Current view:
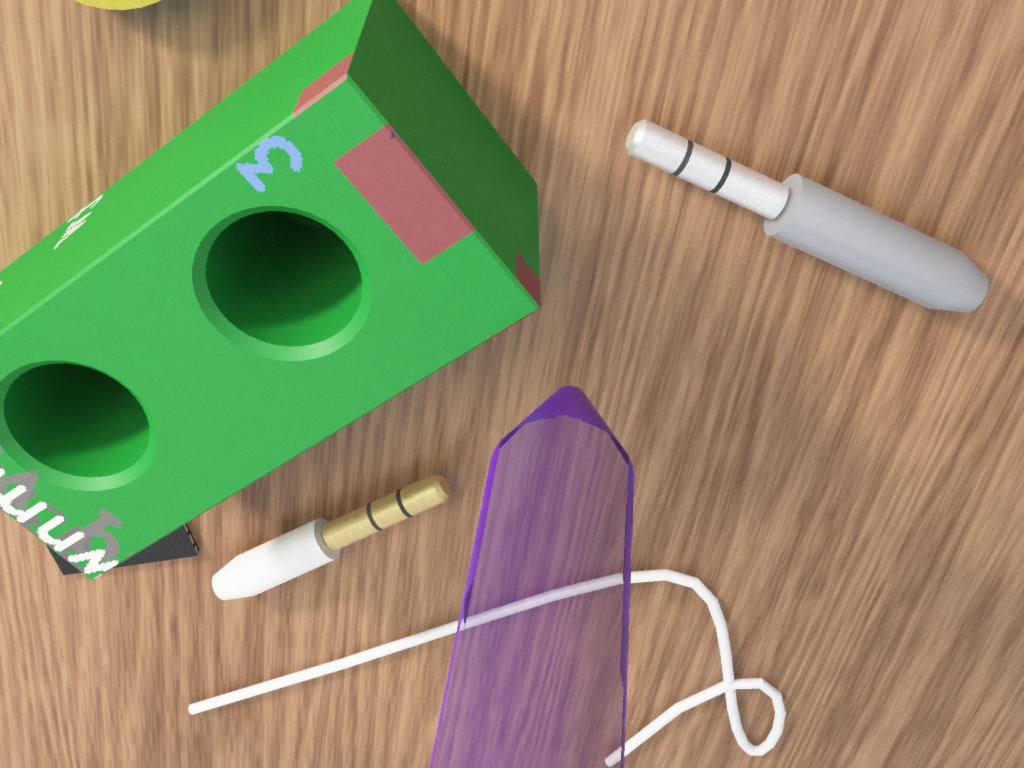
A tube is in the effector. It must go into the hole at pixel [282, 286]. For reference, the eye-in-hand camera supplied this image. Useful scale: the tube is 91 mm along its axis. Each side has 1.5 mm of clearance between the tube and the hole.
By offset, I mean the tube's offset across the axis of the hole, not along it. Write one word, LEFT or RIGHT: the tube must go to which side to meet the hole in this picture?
LEFT

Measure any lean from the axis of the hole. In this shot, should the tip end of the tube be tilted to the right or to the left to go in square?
It should be tilted to the left.

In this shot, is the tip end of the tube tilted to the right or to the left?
It's tilted to the right.

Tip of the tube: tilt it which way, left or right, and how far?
6° to the left

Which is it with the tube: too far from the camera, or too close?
Too far from the camera, 9.1 mm.
